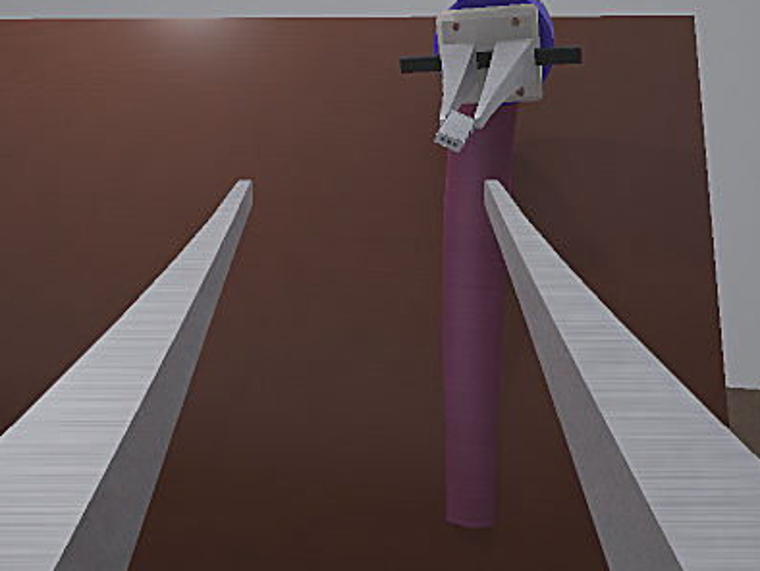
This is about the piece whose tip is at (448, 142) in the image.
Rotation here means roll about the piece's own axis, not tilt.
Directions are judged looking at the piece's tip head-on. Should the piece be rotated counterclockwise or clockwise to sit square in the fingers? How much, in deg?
Counterclockwise, 25.9 deg
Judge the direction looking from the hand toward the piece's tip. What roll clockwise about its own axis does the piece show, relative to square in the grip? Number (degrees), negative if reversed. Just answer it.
-25.9
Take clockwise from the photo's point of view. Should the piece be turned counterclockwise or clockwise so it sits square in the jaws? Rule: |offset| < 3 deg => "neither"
Counterclockwise
